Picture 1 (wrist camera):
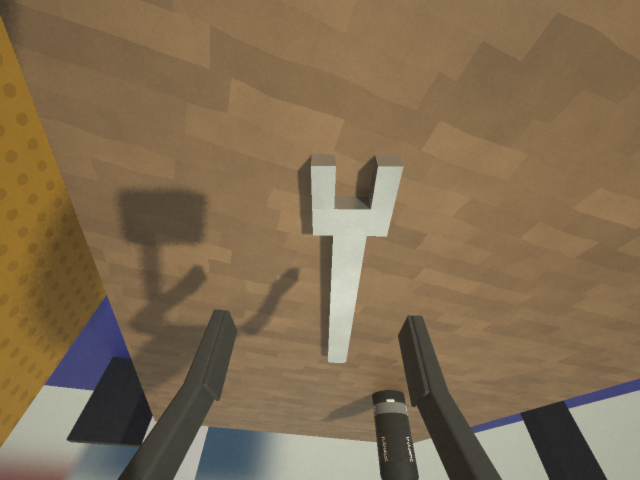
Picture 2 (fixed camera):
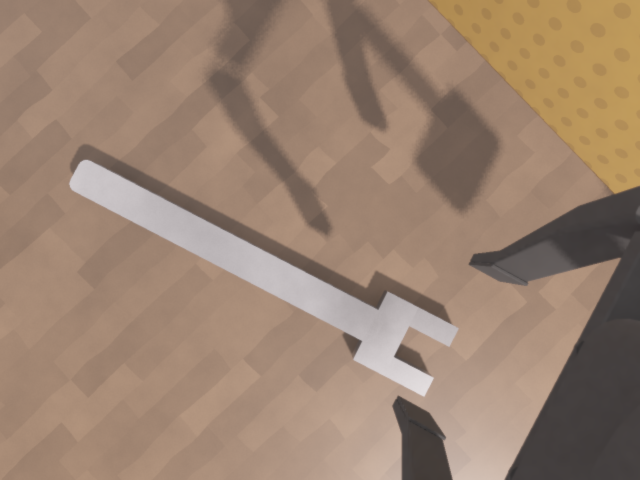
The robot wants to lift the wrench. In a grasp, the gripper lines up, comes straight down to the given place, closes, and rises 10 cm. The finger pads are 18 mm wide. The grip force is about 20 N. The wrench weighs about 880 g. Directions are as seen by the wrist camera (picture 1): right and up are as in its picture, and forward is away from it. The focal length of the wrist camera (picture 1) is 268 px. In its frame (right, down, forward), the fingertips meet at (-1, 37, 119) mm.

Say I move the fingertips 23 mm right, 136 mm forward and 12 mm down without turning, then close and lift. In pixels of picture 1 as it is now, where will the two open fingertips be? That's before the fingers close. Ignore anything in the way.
(303, 290) and (382, 293)

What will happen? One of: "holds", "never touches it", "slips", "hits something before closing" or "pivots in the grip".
holds

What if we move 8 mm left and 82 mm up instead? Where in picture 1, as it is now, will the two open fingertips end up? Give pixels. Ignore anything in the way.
(215, 136) and (384, 141)

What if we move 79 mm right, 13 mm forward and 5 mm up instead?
(402, 303) and (554, 307)

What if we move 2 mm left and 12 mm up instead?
(229, 292) and (398, 297)

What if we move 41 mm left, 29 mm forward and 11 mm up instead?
(176, 285) and (312, 289)

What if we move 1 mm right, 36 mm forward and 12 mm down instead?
(256, 322) and (385, 326)

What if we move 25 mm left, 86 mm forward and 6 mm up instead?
(236, 279) and (334, 282)

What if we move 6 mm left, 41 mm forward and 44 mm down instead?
(245, 373) and (371, 376)
